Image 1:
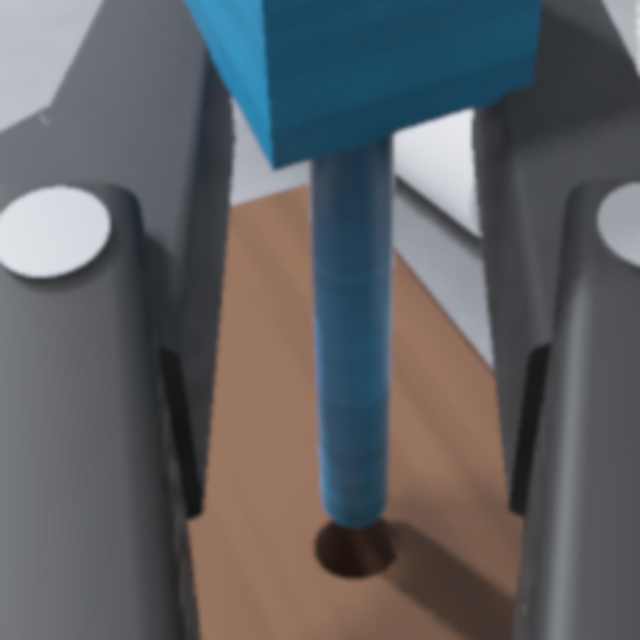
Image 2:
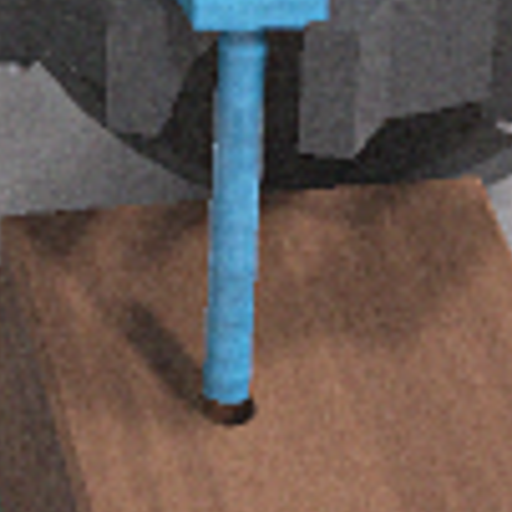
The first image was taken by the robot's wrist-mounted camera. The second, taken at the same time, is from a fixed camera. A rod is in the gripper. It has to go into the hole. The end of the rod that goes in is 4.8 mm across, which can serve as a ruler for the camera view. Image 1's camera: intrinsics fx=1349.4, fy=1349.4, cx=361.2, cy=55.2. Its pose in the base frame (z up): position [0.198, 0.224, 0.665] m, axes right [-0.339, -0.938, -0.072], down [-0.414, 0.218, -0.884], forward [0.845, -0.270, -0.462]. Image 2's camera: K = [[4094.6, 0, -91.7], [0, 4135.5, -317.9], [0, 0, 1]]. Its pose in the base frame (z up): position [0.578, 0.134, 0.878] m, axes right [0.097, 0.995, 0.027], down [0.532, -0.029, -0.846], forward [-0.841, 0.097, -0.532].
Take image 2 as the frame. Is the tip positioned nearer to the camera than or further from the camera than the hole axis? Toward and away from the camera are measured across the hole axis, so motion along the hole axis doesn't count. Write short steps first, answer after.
Image 2: tip at (225, 391), hole at (226, 405)
Image 1: tip at (354, 496), hole at (357, 544)
Let g be the gap along the axis, d the offset away from image 2's camera, and s the offset to the right in image 2
s ≈ -0.2 mm
In image 2 it looks 1.4 mm out along the axis: 0.75 g + 0.67 d = 1.4
In image 1 it looks 3.2 mm out along the axis: 0.68 g - 0.73 d - 0.03 s = 3.2
Solving: g = 3.2 mm, d = -1.4 mm
Final answer: nearer
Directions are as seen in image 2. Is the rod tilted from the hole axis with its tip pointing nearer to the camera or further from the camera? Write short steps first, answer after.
Tip at (225, 391)
30 mm back along its center line: (239, 119)
If it were straight, that would be at (246, 159)
The difference has a component of 47.3 px further from the camera
At about 6.29 px/mm, that's 47.3 / 6.29 = 7.5 mm
Its tail end leans asin(7.5 / 30) = 14° that way, so its tip points nearer to the camera
Final answer: nearer
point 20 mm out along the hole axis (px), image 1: (334, 321)
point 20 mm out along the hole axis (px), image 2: (240, 254)
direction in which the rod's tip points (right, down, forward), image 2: [-0.02, 0.95, 0.30]
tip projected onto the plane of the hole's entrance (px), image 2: (223, 414)
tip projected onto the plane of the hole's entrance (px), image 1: (357, 528)
